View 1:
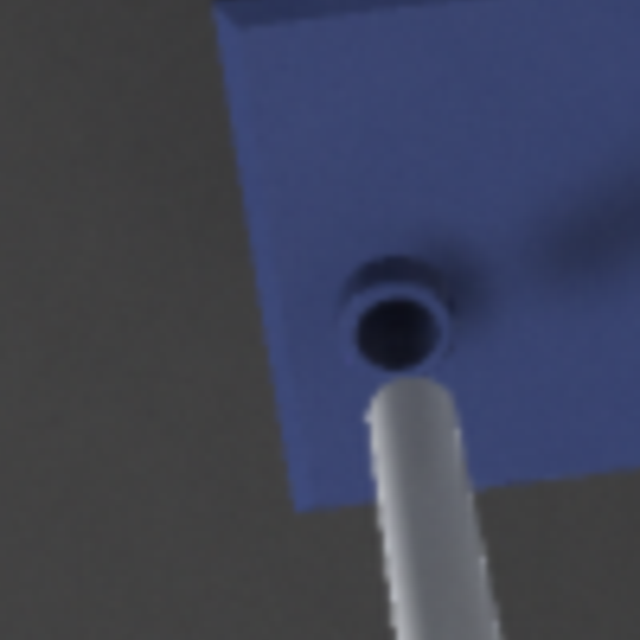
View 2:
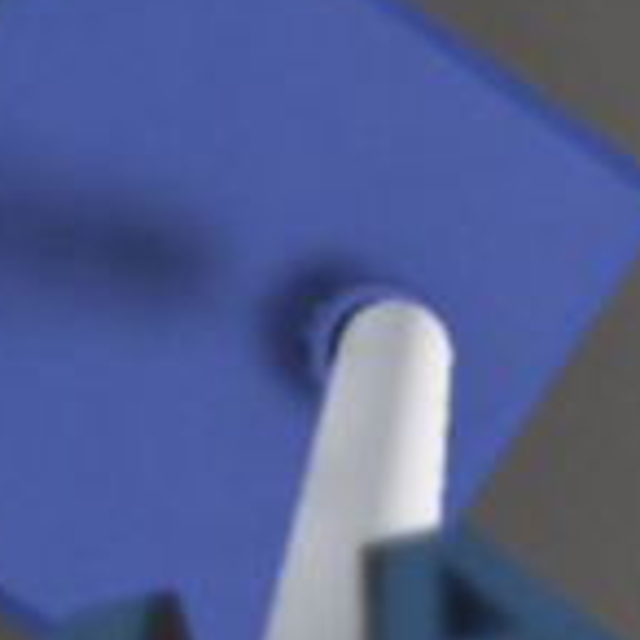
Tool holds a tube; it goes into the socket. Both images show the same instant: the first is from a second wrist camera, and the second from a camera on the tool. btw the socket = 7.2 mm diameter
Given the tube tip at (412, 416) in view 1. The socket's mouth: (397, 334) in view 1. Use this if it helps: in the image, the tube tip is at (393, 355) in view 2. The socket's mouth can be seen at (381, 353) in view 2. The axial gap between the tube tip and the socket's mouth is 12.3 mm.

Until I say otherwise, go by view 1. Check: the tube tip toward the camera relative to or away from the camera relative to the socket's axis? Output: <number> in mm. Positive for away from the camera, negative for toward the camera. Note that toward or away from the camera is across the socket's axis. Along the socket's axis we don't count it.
0.3
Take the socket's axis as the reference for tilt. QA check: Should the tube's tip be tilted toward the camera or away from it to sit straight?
The tip should be tilted 9.7° toward the camera.
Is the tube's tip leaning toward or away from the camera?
It's leaning away from the camera.
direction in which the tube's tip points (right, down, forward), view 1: [-0.15, -0.46, 0.87]
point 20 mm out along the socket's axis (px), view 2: (407, 370)
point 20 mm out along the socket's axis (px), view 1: (412, 467)
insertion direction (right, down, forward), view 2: [-0.07, -0.09, 0.99]
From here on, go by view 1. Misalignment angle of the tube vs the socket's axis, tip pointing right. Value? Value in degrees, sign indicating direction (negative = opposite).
-1.0
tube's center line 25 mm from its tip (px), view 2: (380, 436)
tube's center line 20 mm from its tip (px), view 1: (429, 522)
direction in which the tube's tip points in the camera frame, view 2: [0.04, -0.22, 0.97]
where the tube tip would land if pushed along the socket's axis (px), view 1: (403, 337)
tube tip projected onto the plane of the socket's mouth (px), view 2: (378, 345)
